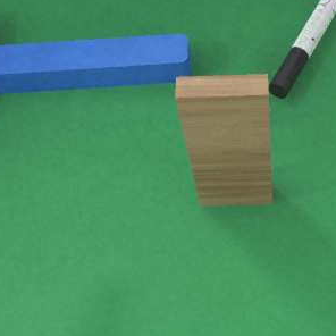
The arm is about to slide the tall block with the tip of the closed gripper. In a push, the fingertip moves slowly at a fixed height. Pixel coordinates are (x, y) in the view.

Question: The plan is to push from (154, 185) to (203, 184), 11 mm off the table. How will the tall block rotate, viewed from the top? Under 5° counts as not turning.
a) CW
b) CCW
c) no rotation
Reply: c
